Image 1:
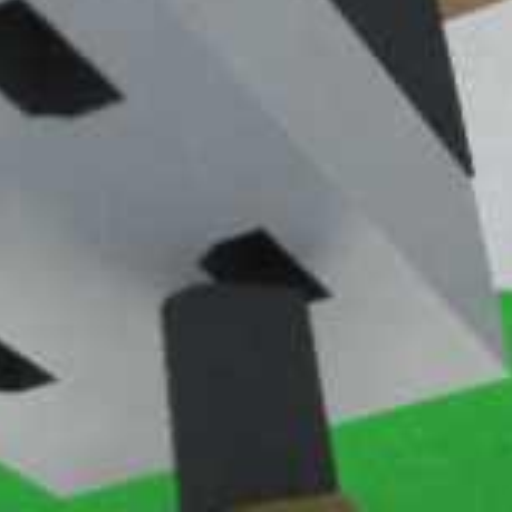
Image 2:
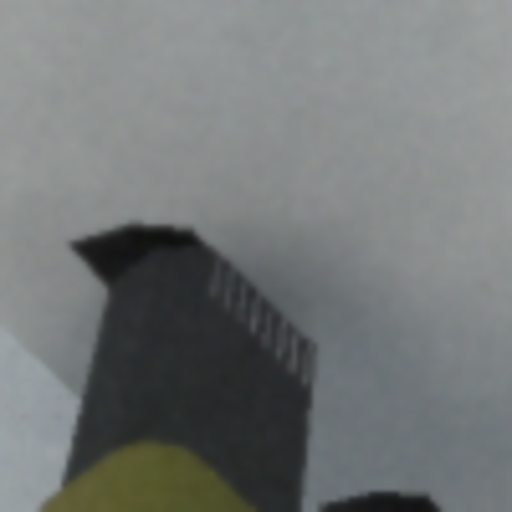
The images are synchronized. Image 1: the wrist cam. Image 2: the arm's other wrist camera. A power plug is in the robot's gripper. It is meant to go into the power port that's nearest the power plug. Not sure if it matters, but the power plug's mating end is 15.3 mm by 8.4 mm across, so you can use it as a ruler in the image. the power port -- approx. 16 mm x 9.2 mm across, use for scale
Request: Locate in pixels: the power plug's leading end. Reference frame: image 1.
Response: (225, 296)

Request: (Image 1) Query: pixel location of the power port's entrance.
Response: (260, 275)

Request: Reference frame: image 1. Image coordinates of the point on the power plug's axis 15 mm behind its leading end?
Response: (247, 474)

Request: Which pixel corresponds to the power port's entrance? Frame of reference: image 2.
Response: (174, 285)

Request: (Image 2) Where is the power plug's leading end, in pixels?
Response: (224, 322)

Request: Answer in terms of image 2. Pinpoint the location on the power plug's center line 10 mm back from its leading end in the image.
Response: (204, 448)

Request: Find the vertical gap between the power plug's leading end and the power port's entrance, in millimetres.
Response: 2.3 mm

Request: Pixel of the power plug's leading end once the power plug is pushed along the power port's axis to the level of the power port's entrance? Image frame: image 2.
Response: (224, 291)

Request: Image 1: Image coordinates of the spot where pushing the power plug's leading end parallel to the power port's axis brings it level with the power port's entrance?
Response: (225, 273)

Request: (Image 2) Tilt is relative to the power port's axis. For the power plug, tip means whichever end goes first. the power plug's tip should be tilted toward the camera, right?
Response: yes

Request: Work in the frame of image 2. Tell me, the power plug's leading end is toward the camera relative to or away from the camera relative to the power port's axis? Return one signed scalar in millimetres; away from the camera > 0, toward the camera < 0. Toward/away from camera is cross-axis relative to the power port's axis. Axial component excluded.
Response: +0.5

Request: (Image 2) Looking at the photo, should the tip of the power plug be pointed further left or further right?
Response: It should be pointed further left.

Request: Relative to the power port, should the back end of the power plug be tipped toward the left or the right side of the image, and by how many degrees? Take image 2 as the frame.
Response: Toward the right side, 7.7 degrees

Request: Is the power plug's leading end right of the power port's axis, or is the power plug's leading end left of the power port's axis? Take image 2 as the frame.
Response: Right

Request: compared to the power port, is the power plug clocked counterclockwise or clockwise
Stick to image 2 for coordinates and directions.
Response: counterclockwise
